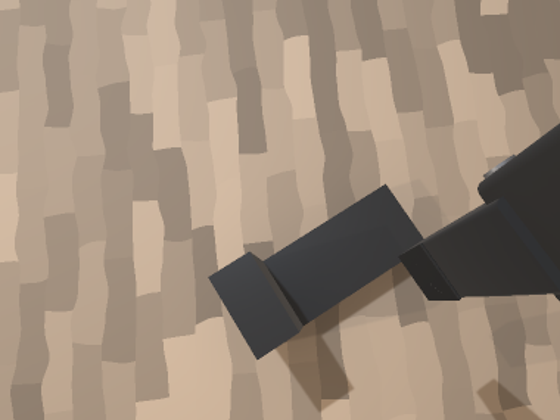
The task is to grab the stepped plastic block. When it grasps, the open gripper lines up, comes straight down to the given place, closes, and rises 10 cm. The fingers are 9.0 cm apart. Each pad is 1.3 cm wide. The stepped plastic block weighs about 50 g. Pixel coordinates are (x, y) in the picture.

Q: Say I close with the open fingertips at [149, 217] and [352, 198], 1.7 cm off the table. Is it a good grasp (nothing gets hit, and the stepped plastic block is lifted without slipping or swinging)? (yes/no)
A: no
